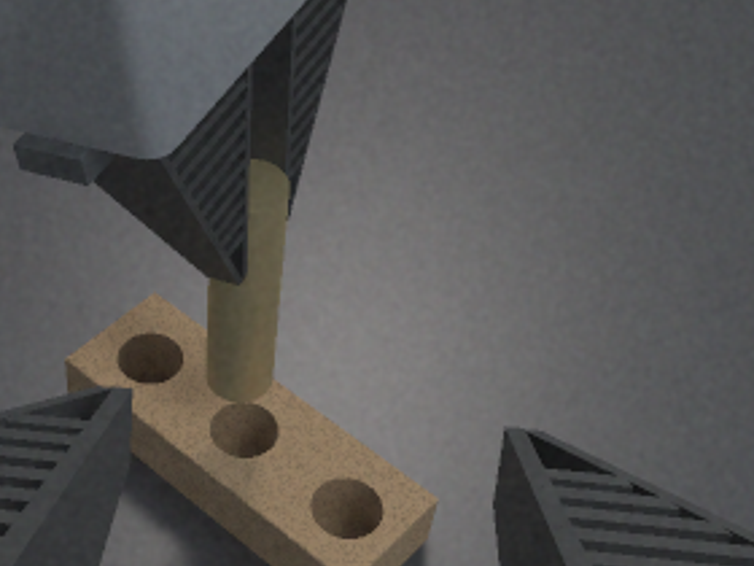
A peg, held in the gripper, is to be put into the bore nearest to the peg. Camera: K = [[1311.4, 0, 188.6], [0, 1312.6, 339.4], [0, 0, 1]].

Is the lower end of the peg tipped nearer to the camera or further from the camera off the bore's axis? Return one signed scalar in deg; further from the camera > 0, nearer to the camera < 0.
0

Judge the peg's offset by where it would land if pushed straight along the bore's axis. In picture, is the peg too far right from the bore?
No

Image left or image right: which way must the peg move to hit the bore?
Image right
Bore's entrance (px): (244, 429)
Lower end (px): (239, 375)
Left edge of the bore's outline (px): (209, 427)
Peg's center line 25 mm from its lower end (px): (243, 305)
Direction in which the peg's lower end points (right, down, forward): [-0.01, 0.65, 0.76]
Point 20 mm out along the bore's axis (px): (247, 378)
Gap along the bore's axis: 19 mm
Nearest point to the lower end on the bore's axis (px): (247, 381)
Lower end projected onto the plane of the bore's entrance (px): (236, 423)
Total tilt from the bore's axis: 0°
